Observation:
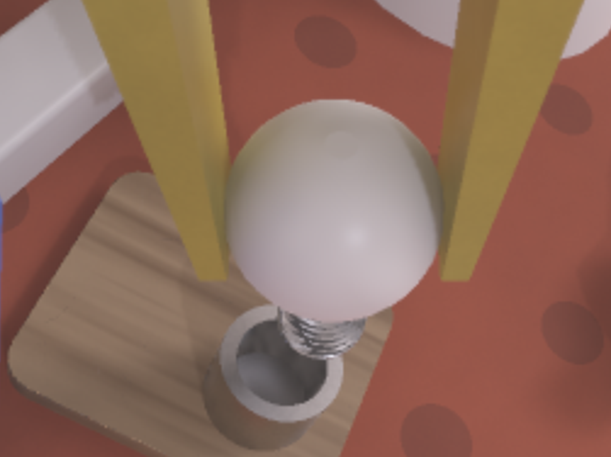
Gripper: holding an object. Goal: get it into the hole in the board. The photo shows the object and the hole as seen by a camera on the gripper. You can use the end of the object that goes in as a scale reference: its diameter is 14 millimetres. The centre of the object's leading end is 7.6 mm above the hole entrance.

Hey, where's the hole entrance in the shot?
[282, 361]
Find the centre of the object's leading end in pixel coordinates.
[321, 321]
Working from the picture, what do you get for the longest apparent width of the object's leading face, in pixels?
86 px
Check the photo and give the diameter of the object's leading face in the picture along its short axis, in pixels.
76 px
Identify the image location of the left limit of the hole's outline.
[236, 355]
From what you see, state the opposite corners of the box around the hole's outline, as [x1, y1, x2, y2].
[236, 319, 327, 405]
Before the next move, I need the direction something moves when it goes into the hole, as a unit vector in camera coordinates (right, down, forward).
[-0.30, 0.42, 0.86]
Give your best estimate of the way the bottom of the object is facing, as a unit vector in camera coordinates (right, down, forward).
[-0.07, 0.45, 0.89]
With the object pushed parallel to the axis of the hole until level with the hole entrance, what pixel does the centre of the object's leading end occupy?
[307, 340]
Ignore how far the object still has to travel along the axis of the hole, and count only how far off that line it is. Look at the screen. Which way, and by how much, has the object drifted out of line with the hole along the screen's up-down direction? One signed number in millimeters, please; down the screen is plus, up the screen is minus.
-4.3 mm
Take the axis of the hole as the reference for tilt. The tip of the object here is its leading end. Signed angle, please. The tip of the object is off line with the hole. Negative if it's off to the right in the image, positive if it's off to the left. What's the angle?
-14°
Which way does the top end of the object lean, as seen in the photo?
Left
